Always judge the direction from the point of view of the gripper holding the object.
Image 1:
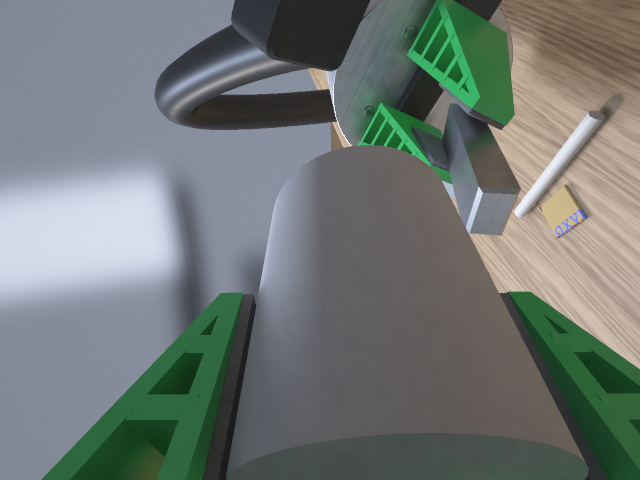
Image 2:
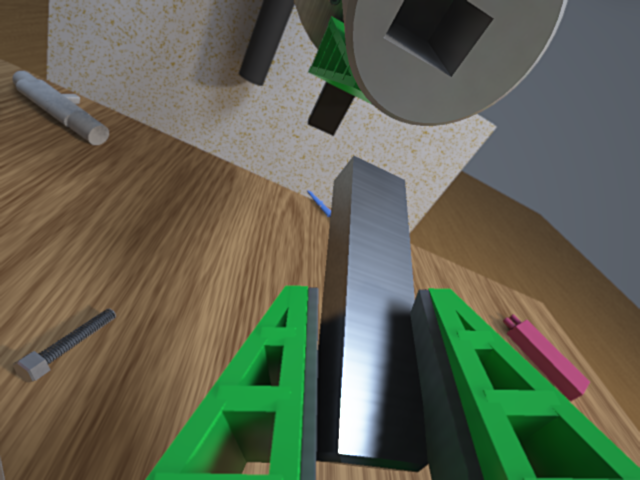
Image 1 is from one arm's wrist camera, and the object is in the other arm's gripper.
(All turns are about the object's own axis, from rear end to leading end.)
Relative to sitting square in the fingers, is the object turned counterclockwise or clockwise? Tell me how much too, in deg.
clockwise, 25.8 degrees
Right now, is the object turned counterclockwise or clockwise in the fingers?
clockwise
